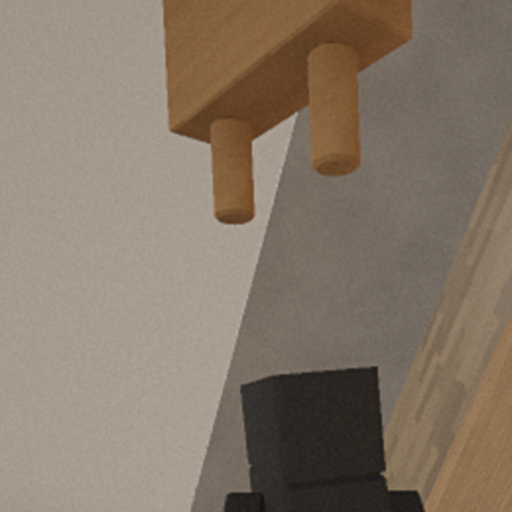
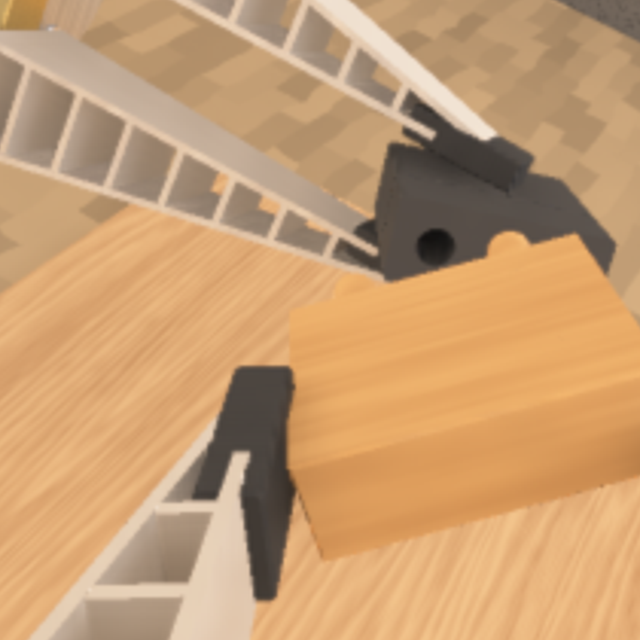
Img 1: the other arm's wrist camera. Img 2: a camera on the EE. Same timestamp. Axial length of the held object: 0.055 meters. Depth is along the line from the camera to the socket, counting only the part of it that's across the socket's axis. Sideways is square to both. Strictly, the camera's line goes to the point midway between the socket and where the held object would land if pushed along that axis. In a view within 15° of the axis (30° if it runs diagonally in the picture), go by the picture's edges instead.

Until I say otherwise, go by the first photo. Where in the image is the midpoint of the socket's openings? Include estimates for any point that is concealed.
[298, 377]
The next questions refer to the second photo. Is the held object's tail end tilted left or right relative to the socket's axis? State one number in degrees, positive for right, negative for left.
0
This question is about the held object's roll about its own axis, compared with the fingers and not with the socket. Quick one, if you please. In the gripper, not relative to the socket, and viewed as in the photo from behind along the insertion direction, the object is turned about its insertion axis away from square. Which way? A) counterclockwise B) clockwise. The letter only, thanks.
A
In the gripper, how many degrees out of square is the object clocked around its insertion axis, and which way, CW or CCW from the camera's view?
12° CCW
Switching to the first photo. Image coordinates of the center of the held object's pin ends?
[280, 196]
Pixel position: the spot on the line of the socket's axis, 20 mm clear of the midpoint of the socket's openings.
[287, 264]
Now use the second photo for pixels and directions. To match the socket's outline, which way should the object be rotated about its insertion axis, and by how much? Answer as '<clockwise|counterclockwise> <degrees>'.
clockwise 27
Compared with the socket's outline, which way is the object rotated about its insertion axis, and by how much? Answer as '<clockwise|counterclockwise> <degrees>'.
counterclockwise 27
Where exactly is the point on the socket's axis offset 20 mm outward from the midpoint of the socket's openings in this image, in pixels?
[518, 297]
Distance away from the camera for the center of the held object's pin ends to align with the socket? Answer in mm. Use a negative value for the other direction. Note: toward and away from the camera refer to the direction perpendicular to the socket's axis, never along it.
12.2
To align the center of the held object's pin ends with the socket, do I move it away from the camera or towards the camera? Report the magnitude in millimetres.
away, 12.2 mm
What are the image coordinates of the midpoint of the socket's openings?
[500, 260]
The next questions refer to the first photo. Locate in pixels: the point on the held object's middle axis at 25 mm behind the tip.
[273, 25]
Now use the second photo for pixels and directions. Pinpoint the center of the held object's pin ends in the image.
[431, 270]
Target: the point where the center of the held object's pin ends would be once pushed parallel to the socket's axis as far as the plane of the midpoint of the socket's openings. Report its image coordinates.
[419, 224]
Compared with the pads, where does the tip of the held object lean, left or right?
left
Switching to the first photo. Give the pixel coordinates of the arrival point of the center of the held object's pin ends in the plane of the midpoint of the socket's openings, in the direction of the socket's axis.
[297, 374]
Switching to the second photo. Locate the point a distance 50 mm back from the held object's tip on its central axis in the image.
[482, 441]
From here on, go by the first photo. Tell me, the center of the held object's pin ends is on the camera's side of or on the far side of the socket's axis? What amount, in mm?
camera's side, 16.9 mm
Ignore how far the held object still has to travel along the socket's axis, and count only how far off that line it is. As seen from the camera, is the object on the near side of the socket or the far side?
near
